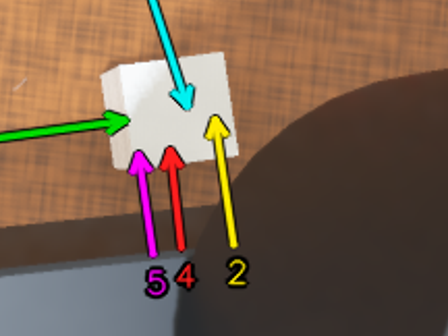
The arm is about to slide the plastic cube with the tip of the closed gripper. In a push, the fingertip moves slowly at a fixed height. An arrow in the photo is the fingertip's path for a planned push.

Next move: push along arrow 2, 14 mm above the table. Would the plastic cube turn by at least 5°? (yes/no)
yes
